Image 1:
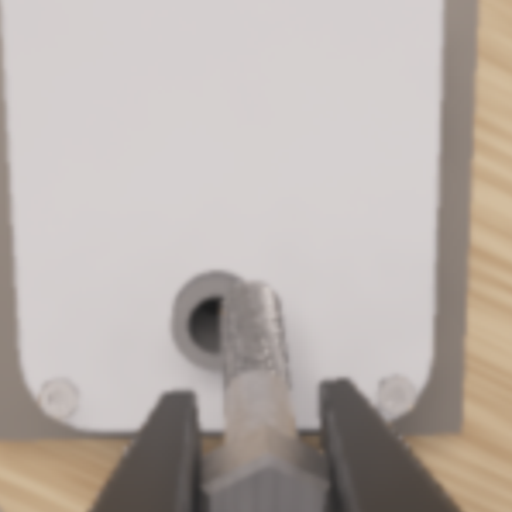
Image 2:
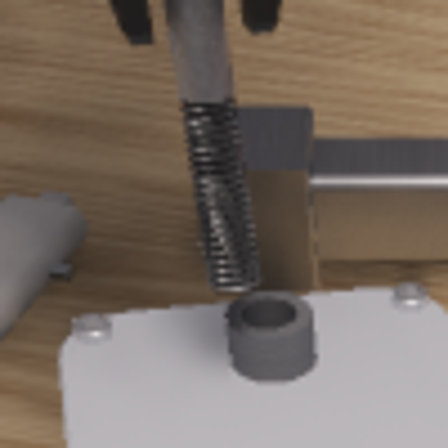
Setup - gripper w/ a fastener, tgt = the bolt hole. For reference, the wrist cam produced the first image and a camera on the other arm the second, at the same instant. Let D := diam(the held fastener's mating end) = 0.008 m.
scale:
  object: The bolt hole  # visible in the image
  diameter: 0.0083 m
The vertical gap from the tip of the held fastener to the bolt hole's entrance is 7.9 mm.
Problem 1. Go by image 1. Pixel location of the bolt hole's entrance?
(217, 325)

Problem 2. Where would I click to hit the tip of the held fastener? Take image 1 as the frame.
(251, 306)

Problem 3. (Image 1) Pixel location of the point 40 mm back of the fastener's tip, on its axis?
(263, 468)

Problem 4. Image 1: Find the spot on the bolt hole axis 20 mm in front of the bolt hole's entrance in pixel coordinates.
(216, 356)

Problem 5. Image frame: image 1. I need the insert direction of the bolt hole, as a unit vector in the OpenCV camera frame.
[-0.08, -0.25, 0.96]

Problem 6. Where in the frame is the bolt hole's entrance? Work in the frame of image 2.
(268, 313)

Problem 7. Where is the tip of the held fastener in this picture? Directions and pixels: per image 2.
(235, 283)

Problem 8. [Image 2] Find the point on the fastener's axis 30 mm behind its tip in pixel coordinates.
(202, 61)

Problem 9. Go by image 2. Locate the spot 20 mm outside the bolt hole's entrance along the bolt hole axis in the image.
(254, 188)

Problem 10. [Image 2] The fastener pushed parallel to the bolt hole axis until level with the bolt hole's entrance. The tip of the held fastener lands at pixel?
(241, 331)

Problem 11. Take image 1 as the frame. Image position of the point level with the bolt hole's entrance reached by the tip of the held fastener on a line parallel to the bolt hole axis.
(250, 296)

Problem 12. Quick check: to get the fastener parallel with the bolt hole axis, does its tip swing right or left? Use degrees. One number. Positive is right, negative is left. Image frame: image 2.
-1

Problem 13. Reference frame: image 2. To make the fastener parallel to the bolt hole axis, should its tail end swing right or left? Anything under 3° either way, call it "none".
none

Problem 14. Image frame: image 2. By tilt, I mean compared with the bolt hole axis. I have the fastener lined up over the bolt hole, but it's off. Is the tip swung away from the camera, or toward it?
Toward the camera.

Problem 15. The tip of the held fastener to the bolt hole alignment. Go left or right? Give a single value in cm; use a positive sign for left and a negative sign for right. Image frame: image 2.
-0.4

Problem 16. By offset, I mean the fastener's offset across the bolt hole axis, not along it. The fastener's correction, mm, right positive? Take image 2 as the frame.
4 mm

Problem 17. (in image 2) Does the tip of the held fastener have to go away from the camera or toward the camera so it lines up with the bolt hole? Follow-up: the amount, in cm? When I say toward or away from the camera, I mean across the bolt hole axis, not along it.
Away, 0.4 cm

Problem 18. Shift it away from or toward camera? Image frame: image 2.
Away
